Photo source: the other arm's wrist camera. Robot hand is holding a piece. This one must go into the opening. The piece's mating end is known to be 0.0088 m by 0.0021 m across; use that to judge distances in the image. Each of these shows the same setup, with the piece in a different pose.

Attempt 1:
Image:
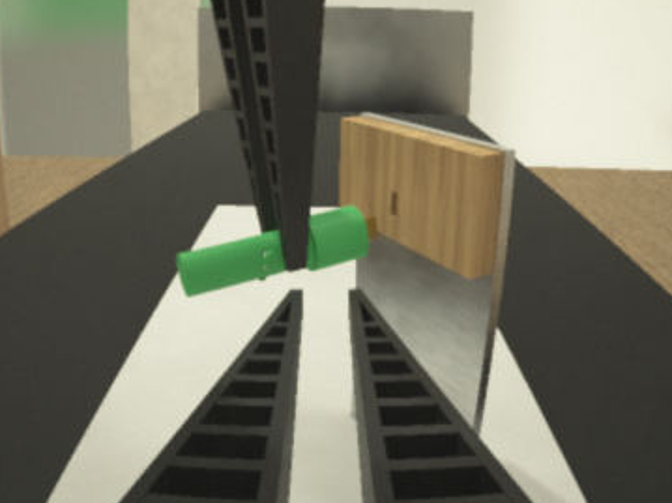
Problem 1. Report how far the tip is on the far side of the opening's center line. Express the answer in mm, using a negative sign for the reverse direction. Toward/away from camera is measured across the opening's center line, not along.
4.2
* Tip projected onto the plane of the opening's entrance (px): (390, 223)

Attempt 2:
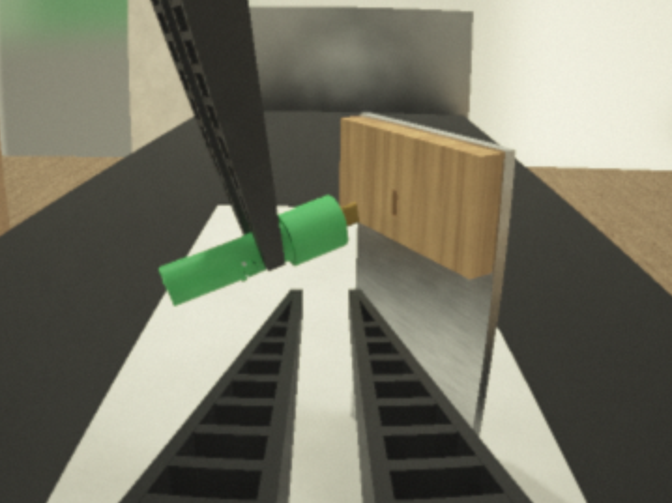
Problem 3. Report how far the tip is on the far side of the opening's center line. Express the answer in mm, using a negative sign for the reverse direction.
5.2
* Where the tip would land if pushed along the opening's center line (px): (386, 207)

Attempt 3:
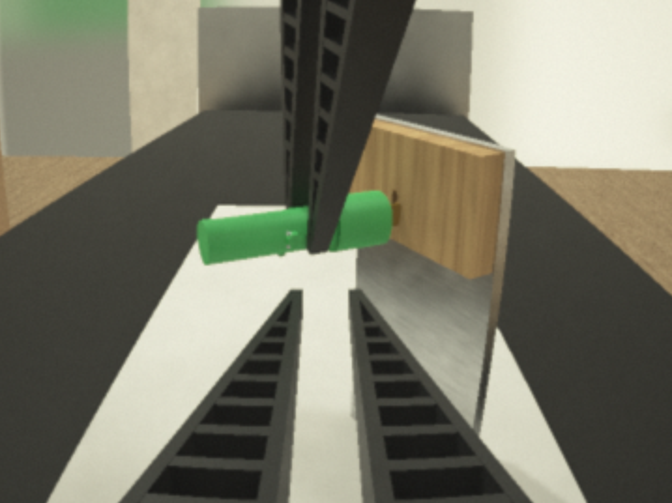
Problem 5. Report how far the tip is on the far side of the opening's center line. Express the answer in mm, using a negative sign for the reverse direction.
-2.5
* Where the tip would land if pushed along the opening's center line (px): (399, 214)

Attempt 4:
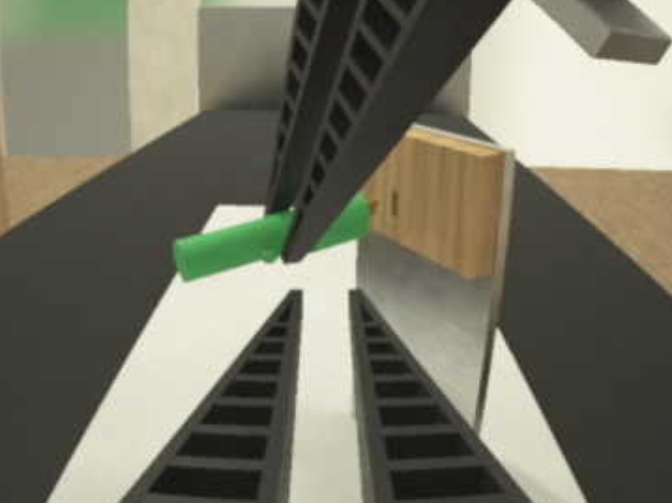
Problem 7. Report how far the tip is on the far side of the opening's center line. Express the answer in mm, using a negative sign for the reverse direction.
0.1
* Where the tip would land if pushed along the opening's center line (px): (393, 203)

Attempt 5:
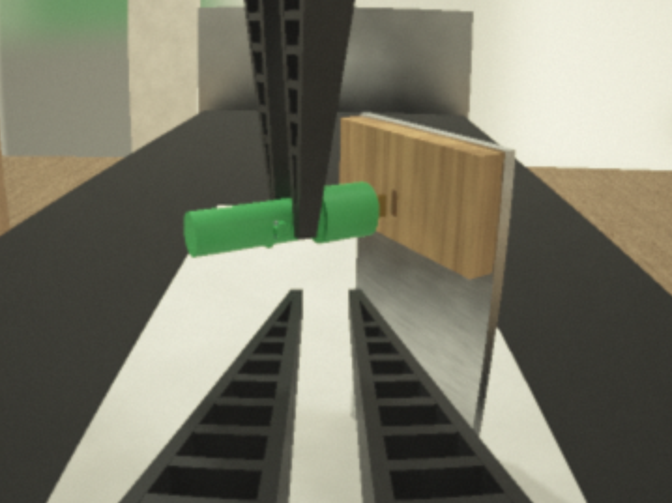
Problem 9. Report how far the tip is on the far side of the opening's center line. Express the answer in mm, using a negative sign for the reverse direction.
0.0
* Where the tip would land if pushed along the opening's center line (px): (393, 203)

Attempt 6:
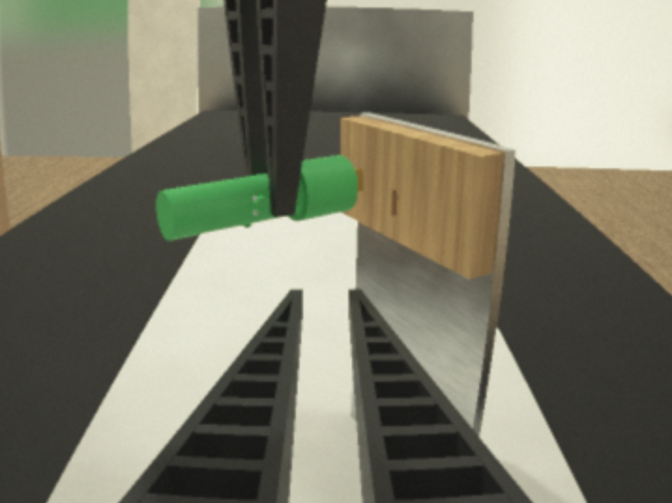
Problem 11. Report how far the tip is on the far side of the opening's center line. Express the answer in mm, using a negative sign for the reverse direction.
-3.2
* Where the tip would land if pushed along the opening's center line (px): (394, 175)

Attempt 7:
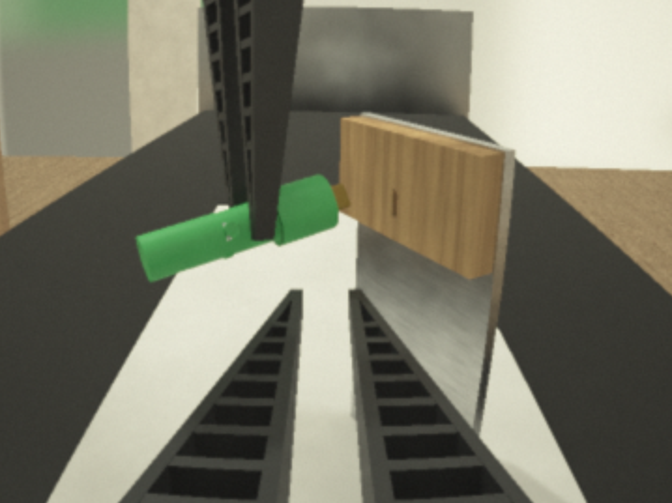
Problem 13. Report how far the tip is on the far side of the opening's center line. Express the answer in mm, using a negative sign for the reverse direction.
-1.3
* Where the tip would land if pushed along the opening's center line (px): (393, 188)

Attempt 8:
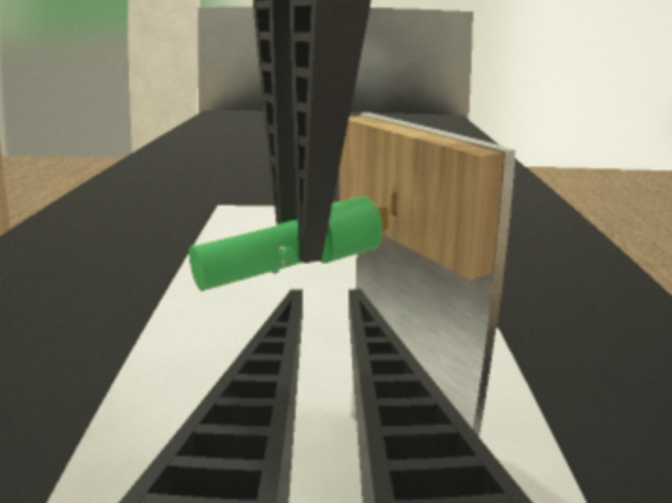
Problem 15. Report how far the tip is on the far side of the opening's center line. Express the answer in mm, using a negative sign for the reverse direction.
-0.5
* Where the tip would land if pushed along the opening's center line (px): (396, 215)
